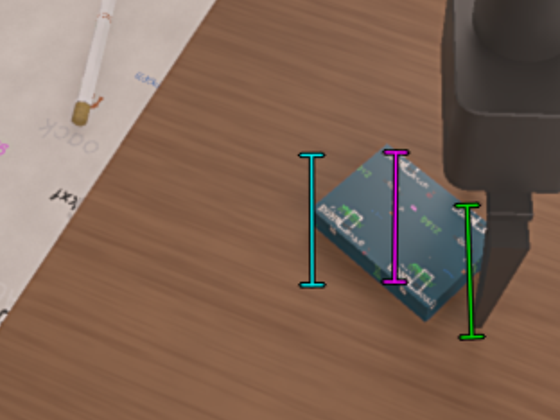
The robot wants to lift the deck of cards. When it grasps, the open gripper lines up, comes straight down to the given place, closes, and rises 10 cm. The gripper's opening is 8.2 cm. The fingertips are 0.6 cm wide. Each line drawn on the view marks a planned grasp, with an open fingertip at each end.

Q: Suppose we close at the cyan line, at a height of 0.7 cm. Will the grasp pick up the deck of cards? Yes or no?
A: No
